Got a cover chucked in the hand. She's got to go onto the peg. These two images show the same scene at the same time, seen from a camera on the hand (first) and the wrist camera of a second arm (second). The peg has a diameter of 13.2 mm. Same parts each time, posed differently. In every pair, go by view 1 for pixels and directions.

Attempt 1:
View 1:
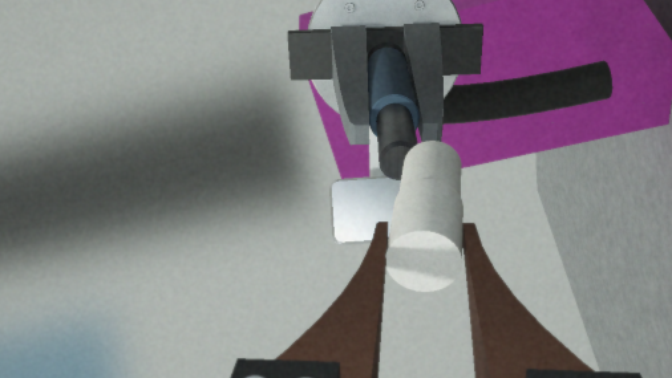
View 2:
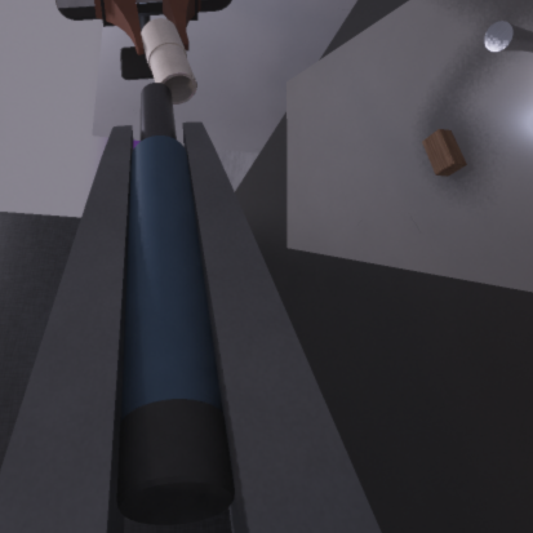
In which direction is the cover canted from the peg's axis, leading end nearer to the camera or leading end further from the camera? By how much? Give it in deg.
6° nearer
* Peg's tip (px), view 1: [400, 162]

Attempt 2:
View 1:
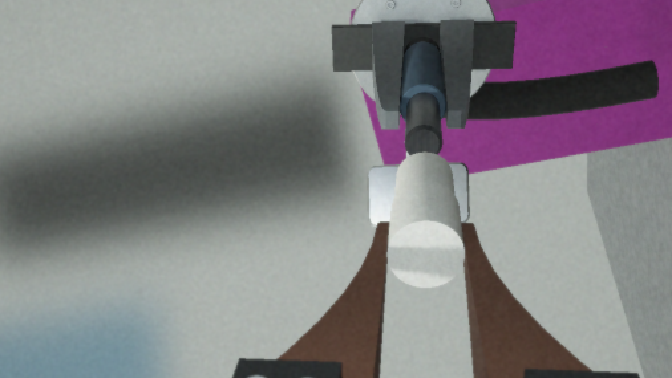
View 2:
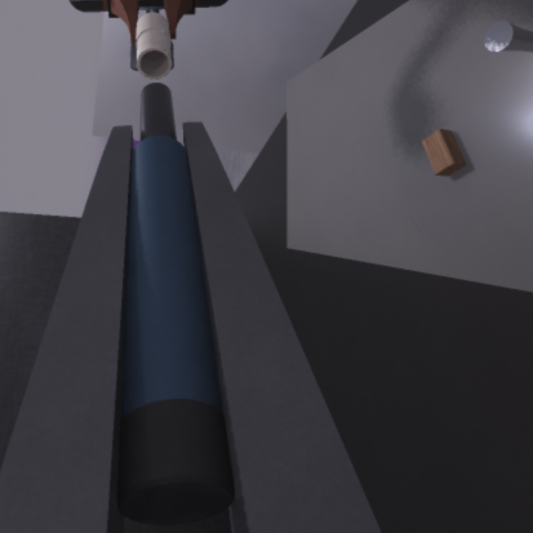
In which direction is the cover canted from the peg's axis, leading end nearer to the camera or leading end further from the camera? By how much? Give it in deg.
0°
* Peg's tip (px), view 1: [423, 144]

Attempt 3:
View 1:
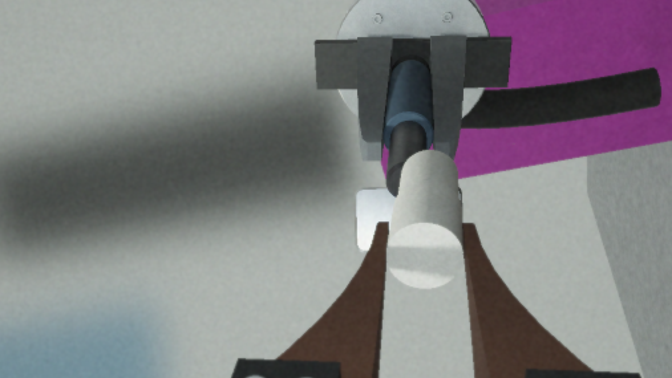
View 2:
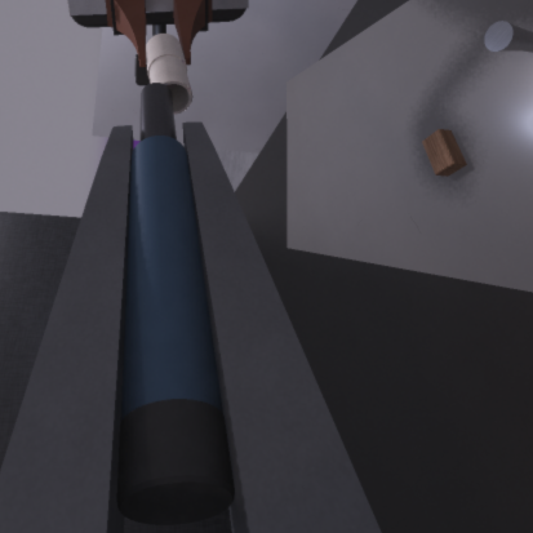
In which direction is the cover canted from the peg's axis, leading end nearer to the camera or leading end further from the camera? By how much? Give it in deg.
1° nearer
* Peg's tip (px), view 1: [406, 182]

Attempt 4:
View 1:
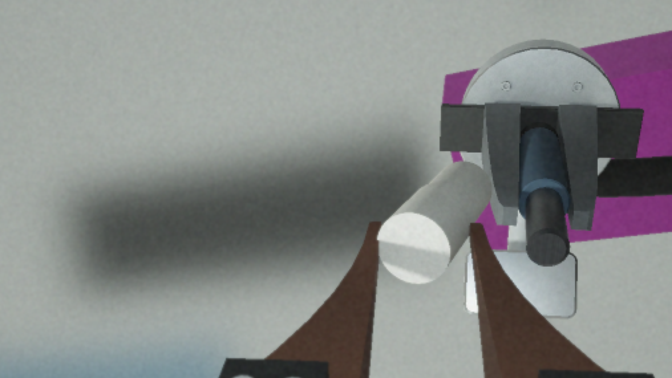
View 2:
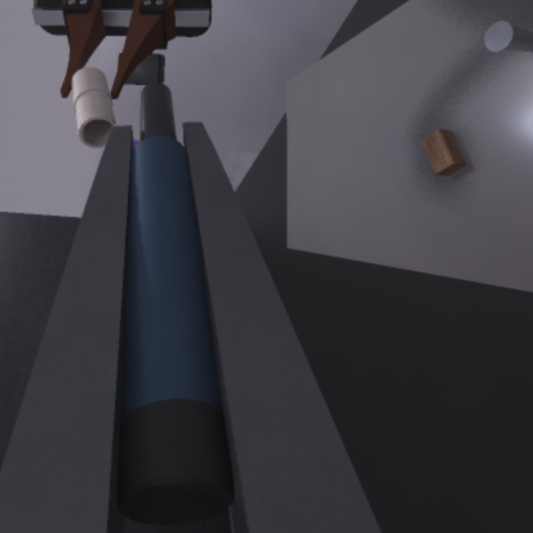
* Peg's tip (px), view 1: [548, 249]

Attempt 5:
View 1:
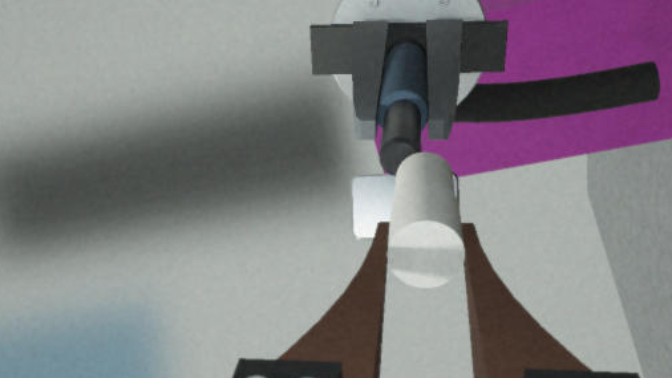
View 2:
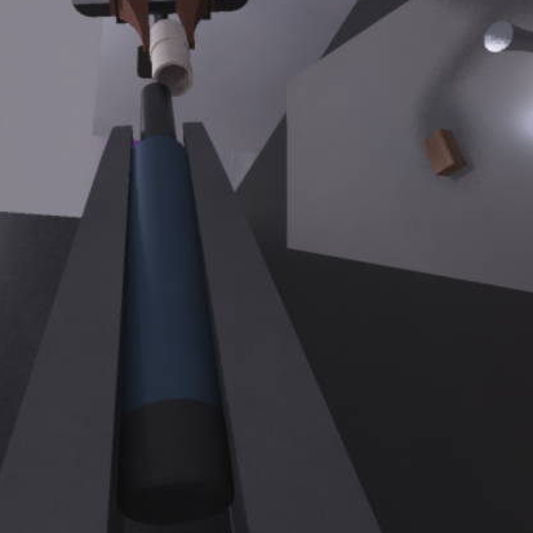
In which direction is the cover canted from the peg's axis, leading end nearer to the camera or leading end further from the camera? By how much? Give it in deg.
0°
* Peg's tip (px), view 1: [400, 158]
